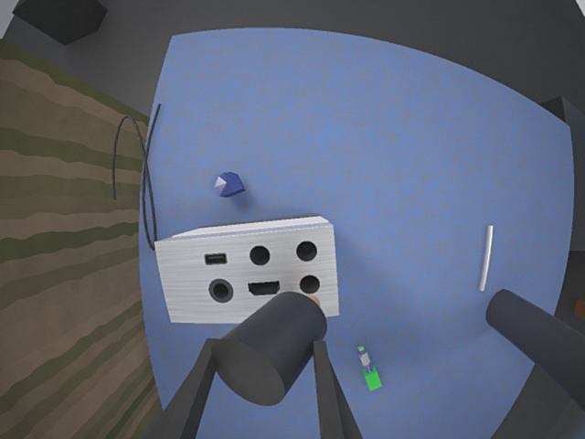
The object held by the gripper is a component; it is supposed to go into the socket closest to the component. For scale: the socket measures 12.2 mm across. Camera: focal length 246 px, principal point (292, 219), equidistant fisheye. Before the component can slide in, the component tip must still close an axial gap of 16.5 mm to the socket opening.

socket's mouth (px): (309, 284)
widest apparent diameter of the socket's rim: 21 px
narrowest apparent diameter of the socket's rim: 19 px
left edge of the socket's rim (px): (299, 286)
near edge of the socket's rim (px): (308, 275)
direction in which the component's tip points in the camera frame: [0.44, -0.15, 0.89]
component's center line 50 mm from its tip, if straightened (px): (318, 358)
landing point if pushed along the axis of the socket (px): (309, 292)
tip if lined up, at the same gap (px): (311, 294)
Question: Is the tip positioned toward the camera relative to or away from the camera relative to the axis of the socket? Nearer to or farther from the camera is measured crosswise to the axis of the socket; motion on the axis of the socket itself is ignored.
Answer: away
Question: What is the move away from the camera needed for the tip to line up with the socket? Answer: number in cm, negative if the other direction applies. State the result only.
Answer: -0.5
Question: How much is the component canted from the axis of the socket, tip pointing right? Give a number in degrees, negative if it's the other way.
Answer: 26
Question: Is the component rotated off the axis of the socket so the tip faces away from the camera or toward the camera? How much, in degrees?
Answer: toward, 1°
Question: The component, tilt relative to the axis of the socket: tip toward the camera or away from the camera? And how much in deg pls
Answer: toward, 1°
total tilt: 26°
